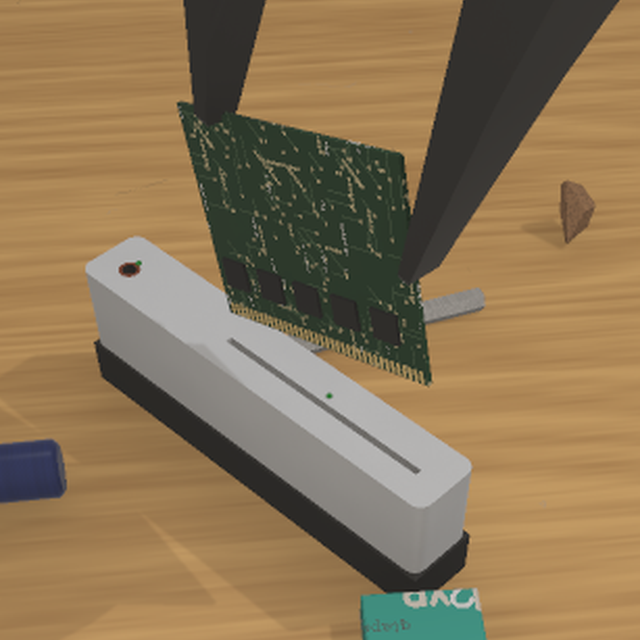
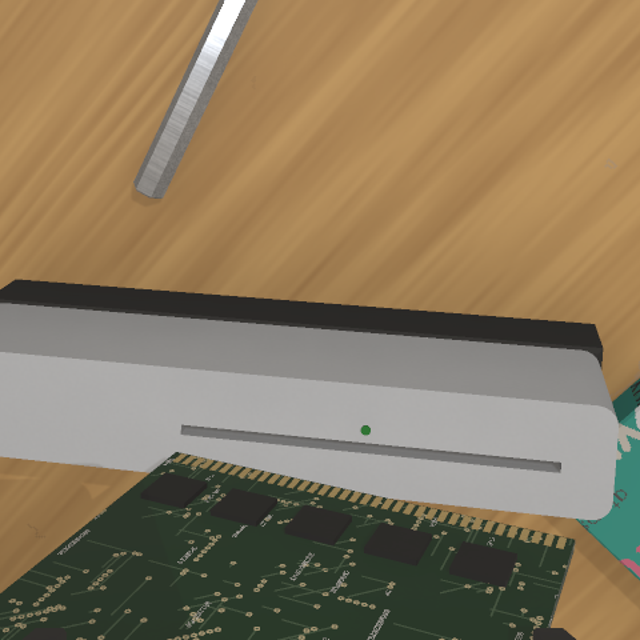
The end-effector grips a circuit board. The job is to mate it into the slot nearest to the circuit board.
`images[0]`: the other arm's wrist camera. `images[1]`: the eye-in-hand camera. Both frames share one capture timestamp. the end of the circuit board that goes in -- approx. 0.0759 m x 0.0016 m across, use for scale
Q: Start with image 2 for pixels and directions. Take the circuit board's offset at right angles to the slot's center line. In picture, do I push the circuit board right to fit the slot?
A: No
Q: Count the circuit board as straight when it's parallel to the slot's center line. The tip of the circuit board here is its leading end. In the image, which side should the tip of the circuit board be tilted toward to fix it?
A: Left
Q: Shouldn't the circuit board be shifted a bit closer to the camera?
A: No
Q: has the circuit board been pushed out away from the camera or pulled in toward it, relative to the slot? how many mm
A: pulled in toward the camera, 1.5 mm
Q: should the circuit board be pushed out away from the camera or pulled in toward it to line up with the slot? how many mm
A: pushed out away from the camera, 1.5 mm
